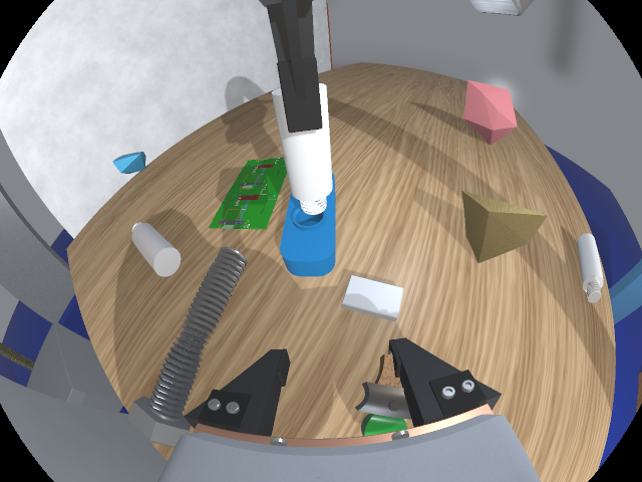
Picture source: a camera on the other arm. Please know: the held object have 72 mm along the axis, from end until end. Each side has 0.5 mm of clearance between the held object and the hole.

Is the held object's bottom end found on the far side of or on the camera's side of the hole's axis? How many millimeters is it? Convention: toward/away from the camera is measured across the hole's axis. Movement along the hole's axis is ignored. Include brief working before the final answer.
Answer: Tip at (314, 206), hole at (308, 214)
Gap along the axis ≈ 7.0 mm
Pushed straight in, it lands at (315, 214)
Its miss has a component of 0.6 px towards the camera
Scale that way ≈ 1.09 px/mm
Offset = 0.6 / 1.09 = 0.6 mm
Answer: 0.6 mm to the camera's side

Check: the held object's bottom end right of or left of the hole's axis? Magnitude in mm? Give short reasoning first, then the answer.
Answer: Tip at (314, 206), hole at (308, 214)
Gap along the axis ≈ 7.0 mm
Pushed straight in, it lands at (315, 214)
Its miss has a component of 6.4 px right
Scale that way ≈ 1.56 px/mm
Offset = 6.4 / 1.56 = 4.1 mm
Answer: 4.1 mm right
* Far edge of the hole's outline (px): (307, 206)
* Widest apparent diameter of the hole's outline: 26 px
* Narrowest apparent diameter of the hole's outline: 18 px
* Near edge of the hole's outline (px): (310, 224)
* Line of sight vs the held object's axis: 48 degrees
